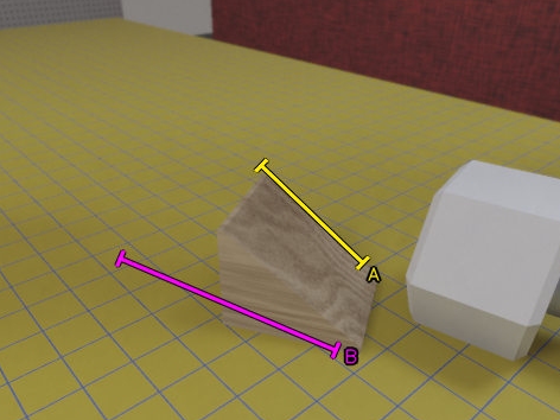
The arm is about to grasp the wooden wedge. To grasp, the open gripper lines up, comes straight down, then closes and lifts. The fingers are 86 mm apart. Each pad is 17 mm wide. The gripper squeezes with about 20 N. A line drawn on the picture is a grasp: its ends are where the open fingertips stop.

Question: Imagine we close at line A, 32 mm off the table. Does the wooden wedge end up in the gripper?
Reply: No
